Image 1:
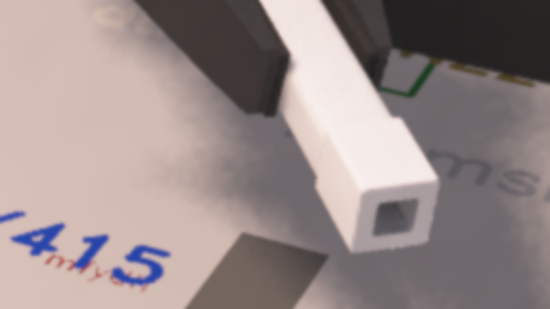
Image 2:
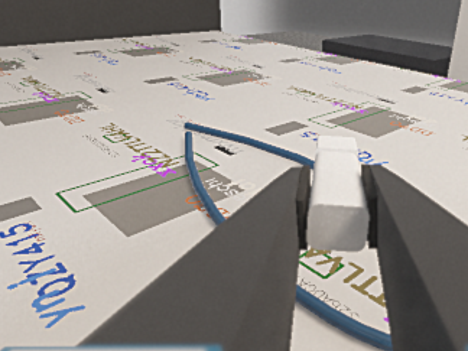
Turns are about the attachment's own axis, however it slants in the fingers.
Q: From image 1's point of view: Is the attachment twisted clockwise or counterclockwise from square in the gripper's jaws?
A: counterclockwise
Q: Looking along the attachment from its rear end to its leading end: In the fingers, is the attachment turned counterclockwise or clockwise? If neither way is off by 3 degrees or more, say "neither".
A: clockwise
